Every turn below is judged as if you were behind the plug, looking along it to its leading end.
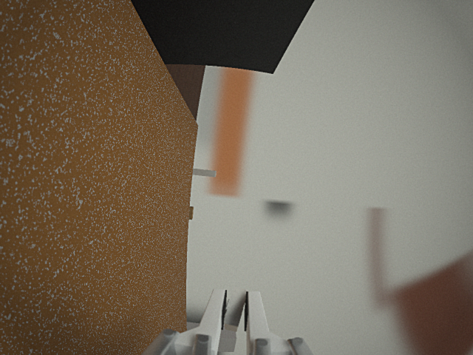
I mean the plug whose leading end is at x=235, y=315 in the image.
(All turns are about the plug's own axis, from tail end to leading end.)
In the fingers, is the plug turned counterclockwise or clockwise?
Clockwise

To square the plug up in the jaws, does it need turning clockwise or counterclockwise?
Counterclockwise
